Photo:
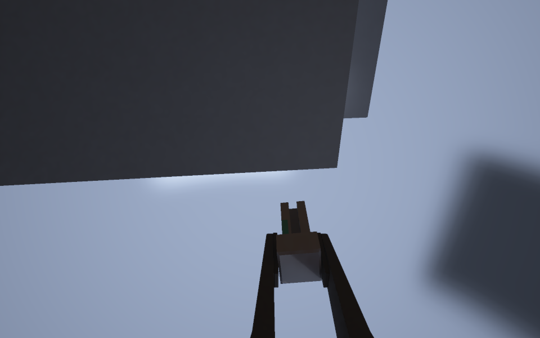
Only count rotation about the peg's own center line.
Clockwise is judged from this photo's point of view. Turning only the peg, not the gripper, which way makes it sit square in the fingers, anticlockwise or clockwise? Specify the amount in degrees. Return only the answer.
6° clockwise

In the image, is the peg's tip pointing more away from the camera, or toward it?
Away

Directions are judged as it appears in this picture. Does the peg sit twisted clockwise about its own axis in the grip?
No
